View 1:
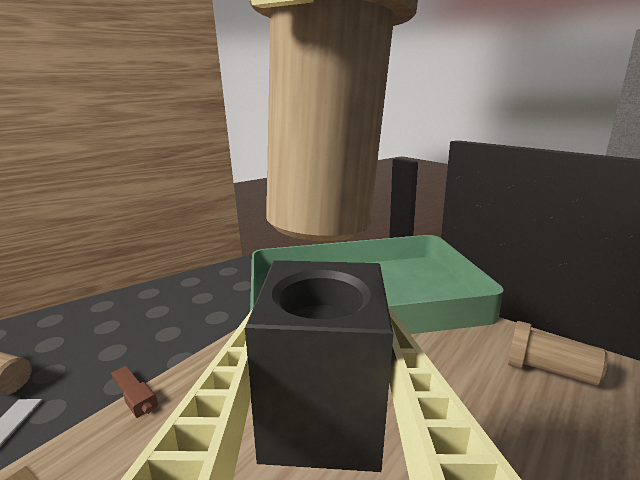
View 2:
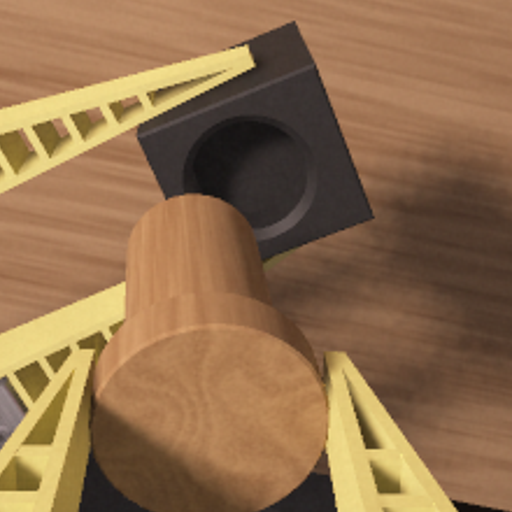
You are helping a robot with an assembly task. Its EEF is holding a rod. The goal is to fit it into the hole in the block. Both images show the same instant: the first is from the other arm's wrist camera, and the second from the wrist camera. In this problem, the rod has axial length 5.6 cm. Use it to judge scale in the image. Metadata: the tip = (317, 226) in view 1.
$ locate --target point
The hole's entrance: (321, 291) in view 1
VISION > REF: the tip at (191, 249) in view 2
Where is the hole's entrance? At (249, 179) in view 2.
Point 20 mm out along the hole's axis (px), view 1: (321, 230)
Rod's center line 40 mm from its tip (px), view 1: (329, 47)
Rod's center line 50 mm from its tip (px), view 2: (208, 404)
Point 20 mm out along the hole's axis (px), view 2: (253, 213)
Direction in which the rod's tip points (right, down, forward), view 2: [-0.06, -0.39, 0.92]
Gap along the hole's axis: 25.9 mm
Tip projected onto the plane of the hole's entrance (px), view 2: (194, 201)
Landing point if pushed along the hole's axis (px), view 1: (318, 315)
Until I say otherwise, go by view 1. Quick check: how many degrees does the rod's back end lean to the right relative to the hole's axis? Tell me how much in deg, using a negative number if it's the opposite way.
4
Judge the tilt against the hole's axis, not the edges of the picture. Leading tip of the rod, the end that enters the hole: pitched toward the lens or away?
Toward the lens
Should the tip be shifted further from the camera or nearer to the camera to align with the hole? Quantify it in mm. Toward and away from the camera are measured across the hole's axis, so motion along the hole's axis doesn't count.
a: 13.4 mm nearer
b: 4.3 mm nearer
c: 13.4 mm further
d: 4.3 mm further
c
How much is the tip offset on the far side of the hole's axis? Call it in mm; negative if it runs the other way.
-13.4
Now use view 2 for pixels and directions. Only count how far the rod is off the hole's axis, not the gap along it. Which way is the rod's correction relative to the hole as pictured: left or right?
Right
